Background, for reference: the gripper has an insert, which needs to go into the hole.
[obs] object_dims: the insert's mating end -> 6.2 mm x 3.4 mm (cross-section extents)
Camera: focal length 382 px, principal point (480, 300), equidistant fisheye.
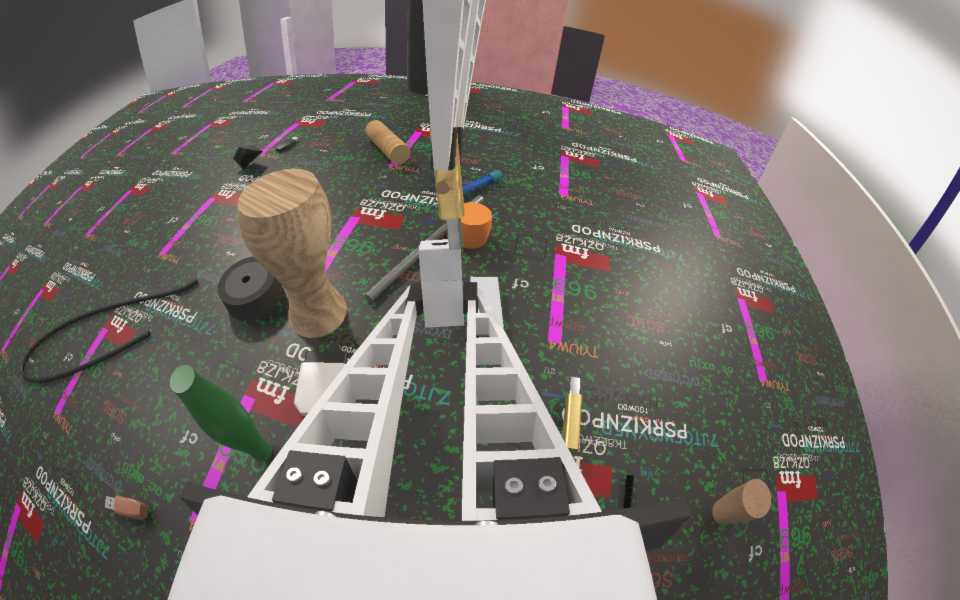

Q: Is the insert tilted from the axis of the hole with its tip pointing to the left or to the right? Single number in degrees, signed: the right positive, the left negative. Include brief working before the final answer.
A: Tip at (455, 248)
30 mm back along its center line: (447, 174)
If it were straight, that would be at (452, 174)
The difference has a component of 4.6 px to the left
At about 2.6 px/mm, that's 4.6 / 2.6 = 1.8 mm
Its back end leans asin(1.8 / 30) = 3° that way, so its tip points to the right
So: 3

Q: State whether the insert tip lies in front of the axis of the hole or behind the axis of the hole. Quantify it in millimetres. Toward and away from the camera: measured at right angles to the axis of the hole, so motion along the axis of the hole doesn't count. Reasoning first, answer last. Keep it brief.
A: Tip at (455, 248), hole at (439, 243)
Gap along the axis ≈ 0.6 mm
Pushed straight in, it lands at (455, 249)
Its miss has a component of 6.5 px toward the viewer
Scale that way ≈ 0.64 px/mm
Offset = 6.5 / 0.64 = 10.2 mm
So: in front, 10.2 mm
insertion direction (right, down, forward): [0.02, 0.92, 0.40]
